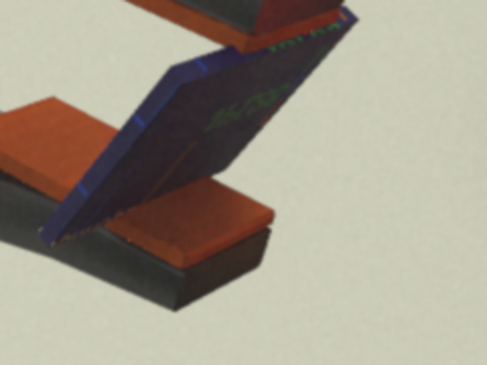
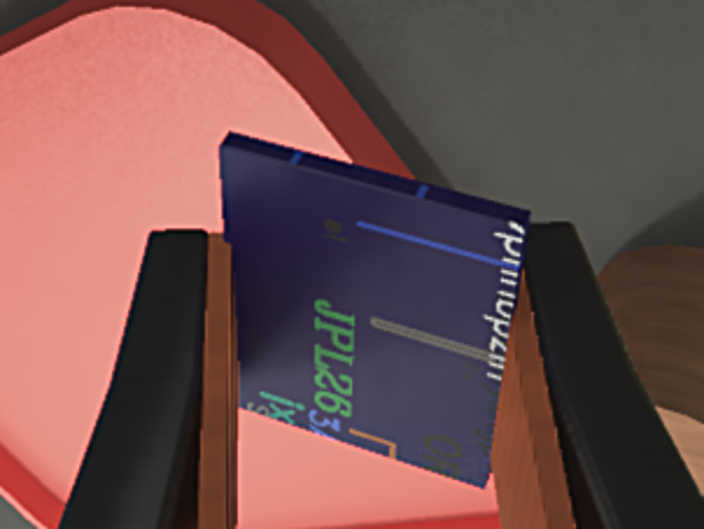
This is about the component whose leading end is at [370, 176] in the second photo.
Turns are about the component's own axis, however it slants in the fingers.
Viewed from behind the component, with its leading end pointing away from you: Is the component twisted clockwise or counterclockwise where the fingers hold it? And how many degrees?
24° counterclockwise
